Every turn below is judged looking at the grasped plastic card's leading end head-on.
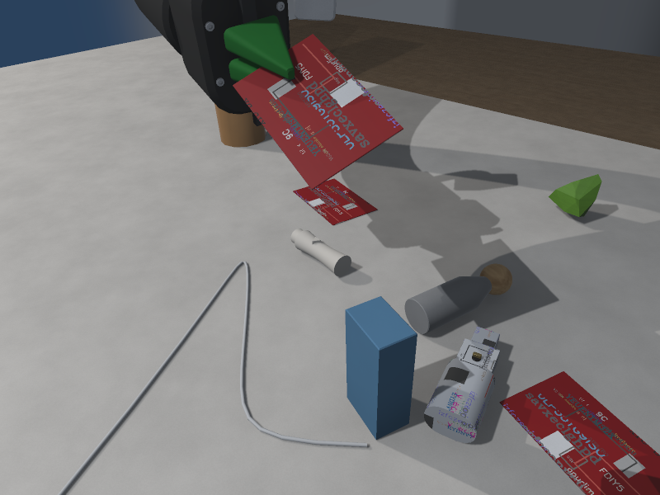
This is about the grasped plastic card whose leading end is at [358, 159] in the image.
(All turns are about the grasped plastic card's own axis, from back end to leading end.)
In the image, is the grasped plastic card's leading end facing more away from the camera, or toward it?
toward

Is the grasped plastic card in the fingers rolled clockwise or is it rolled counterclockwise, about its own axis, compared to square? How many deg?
18 degrees counterclockwise
